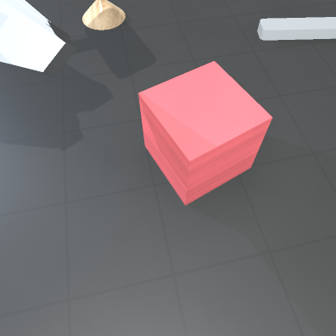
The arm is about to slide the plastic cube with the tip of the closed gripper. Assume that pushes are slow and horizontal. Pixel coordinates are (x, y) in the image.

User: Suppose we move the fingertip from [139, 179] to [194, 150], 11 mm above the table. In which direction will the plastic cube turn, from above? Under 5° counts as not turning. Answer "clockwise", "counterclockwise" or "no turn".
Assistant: no turn
